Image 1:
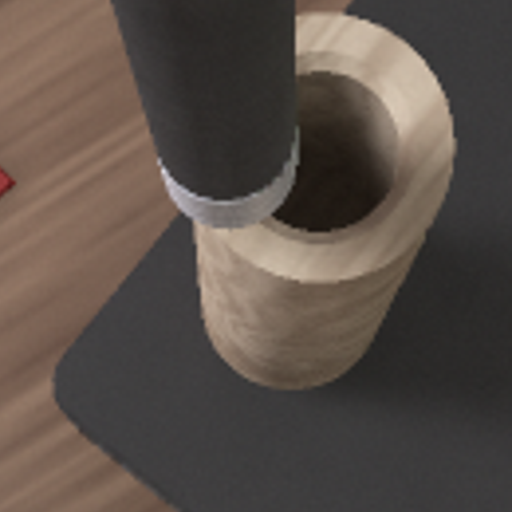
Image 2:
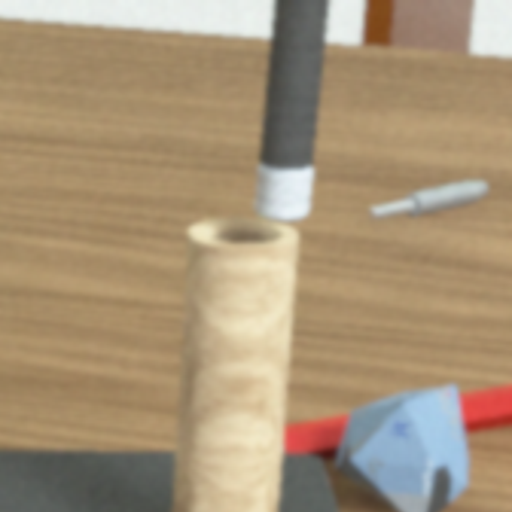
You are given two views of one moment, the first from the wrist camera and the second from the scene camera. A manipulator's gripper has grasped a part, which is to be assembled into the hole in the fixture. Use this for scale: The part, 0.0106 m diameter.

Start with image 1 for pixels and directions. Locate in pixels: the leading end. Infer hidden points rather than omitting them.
(229, 165)
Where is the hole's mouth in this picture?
(320, 147)
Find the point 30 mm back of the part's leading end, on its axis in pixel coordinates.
(211, 41)
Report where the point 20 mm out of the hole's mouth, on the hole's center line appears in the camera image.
(335, 73)
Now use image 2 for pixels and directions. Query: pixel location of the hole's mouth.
(243, 233)
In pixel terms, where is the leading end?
(280, 215)
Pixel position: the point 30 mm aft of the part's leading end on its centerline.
(295, 62)
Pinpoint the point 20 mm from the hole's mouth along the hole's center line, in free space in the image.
(250, 132)
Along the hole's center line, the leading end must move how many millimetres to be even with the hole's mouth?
5 mm
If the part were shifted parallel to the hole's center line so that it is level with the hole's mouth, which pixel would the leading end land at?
(279, 239)
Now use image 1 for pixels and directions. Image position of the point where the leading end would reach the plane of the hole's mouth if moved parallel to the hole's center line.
(229, 179)
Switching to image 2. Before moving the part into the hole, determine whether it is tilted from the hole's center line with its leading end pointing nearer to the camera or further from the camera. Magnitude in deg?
Further, 2 deg
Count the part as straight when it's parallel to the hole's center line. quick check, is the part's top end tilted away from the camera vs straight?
no
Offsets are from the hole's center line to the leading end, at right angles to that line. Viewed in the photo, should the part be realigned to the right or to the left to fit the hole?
Left
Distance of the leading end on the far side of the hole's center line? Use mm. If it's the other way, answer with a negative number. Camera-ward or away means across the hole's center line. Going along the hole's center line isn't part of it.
-3
